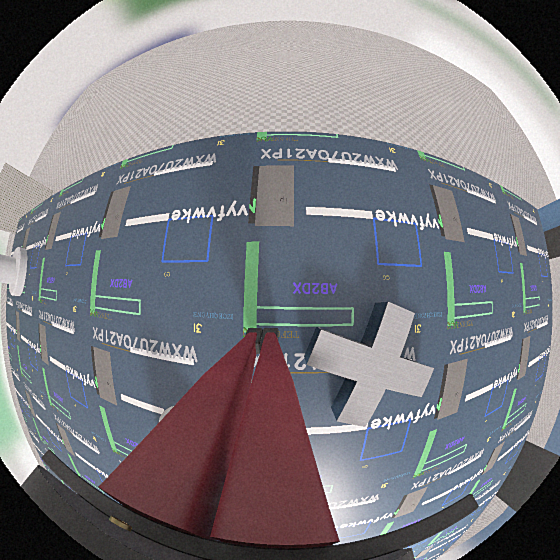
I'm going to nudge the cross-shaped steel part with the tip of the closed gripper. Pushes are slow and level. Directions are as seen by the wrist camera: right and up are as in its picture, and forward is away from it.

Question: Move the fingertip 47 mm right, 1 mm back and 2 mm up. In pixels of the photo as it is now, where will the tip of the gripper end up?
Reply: (336, 329)

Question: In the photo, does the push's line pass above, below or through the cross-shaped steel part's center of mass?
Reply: Above it

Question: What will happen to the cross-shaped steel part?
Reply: It slides, and turns clockwise by about 15° (seen from above).
